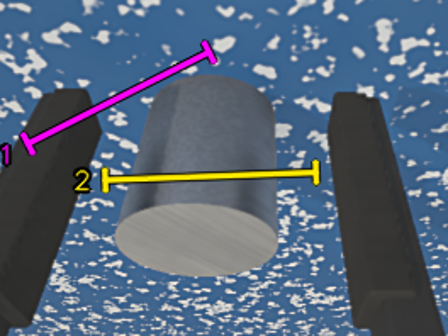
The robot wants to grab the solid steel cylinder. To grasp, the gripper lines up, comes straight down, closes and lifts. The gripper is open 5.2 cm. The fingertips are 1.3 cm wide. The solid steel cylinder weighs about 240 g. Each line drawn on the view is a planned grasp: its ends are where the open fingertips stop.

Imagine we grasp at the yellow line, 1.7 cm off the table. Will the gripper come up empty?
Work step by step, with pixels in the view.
Open fingertips: (105, 180) and (315, 172)
Way in: clear.
The fingers overlap it by 1.6 cm from their tips.
Width at the pads: 3.4 cm
Once gripped, the pads press on it head-on.
Weight: about 240 g
Center of mass: (206, 173), 0.0 cm horizontally from the middle of where it's gripped
The pads can hold that.
Answer: No.
